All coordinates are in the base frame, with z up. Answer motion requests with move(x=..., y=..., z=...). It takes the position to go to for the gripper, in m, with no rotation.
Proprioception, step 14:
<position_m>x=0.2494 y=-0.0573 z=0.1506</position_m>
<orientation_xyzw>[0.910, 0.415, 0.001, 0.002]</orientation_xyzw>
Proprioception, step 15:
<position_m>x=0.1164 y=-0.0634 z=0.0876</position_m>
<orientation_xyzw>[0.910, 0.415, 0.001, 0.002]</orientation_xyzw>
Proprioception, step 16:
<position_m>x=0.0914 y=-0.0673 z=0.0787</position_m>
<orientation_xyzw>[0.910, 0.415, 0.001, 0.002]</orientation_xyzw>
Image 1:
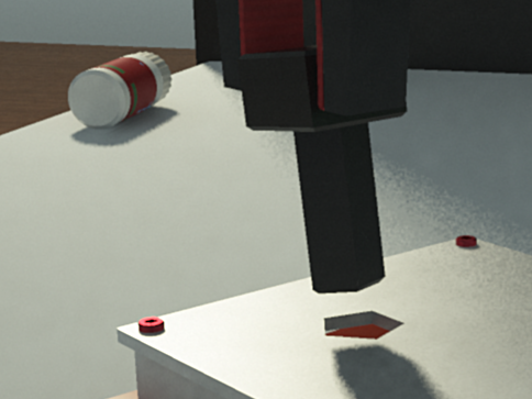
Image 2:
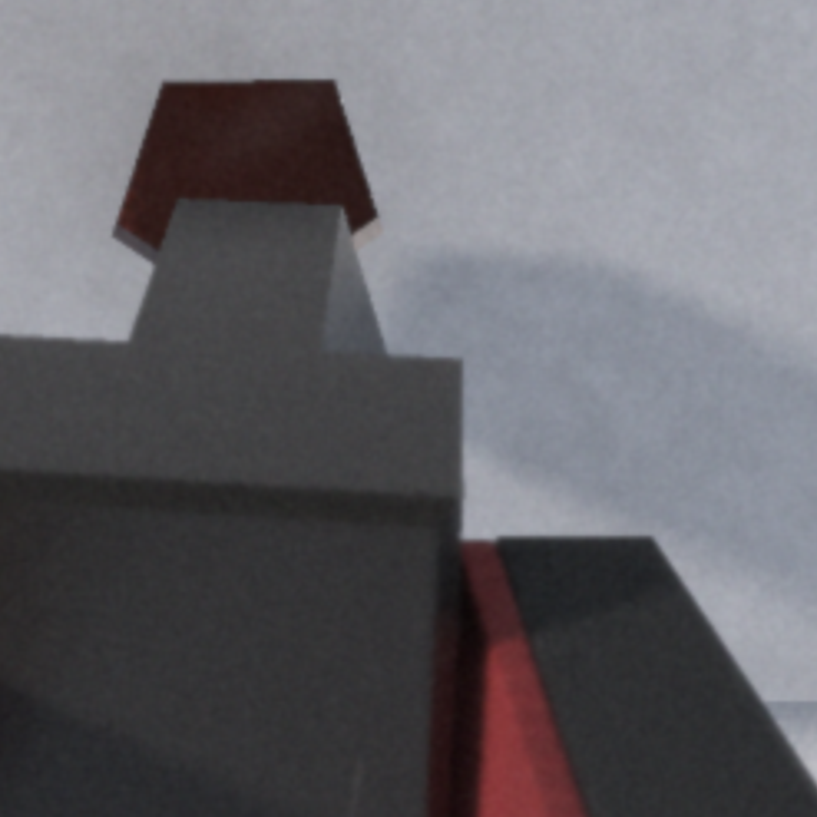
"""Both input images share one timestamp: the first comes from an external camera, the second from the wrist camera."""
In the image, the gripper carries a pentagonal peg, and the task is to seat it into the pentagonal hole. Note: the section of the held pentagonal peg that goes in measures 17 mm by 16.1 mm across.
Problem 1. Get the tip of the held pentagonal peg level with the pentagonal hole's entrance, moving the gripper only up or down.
move(x=0.0914, y=-0.0673, z=0.0686)
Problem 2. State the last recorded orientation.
[0.910, 0.415, 0.001, 0.002]
